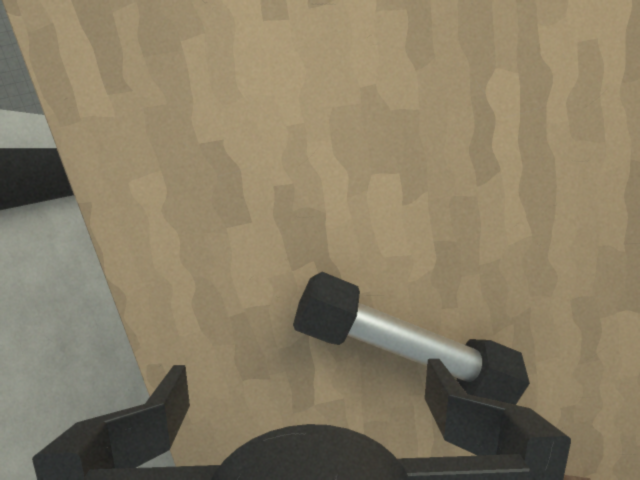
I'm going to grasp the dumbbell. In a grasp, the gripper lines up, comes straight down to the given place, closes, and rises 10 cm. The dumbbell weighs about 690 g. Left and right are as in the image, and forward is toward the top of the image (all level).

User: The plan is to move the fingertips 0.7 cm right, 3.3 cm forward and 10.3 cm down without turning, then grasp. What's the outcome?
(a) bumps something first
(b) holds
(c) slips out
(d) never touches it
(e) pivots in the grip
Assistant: d
